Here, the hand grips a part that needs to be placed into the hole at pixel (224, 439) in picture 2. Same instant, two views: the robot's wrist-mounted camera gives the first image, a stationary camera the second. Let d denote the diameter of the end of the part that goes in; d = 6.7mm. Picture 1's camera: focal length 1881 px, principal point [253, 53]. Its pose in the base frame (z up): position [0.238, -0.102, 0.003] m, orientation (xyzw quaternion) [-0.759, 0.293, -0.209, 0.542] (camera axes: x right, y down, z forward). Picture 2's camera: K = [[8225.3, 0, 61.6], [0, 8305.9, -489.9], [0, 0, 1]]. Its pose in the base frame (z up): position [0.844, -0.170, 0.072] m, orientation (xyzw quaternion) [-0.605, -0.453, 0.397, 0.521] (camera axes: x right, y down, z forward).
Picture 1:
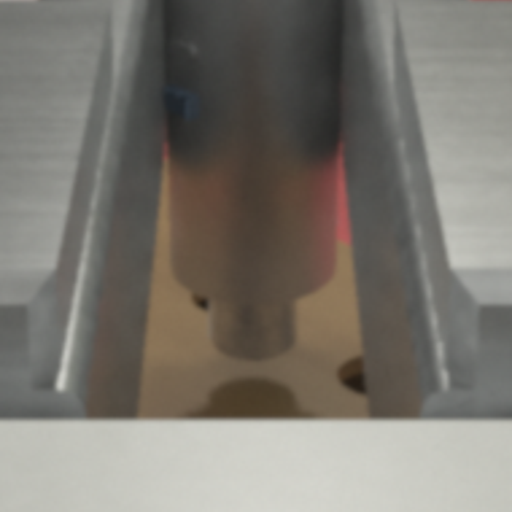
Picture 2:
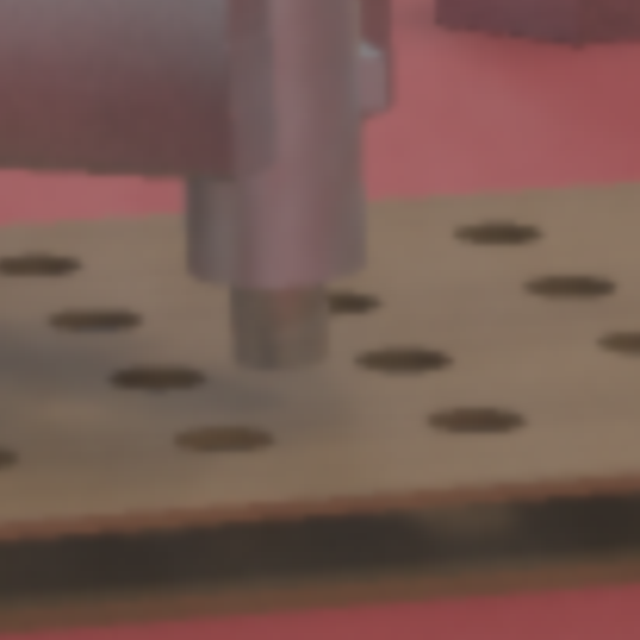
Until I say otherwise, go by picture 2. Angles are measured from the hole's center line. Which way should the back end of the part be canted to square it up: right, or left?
It should be canted right.

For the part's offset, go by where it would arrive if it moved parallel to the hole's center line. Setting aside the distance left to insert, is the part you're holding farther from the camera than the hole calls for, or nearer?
Farther

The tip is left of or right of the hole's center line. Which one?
Right

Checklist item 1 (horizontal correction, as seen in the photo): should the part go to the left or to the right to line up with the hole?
Left
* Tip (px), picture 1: [253, 339]
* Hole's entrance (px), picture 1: [382, 375]
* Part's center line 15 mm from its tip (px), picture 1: [253, 157]
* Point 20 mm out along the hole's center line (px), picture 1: [388, 130]
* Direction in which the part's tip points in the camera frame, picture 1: [0.00, 0.93, 0.37]
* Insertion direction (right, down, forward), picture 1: [0.00, 0.95, 0.33]
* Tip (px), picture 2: [281, 359]
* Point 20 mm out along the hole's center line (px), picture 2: [222, 144]
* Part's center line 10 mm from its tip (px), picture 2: [274, 213]
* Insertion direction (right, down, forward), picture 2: [0.01, 0.99, 0.14]
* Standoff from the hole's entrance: 3.2 mm
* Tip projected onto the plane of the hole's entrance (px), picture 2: [281, 405]
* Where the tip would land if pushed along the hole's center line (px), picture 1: [253, 377]

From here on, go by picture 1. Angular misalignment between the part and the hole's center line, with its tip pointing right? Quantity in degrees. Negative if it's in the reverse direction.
-0.1

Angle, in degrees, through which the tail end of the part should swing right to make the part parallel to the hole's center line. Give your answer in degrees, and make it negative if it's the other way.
-0.1
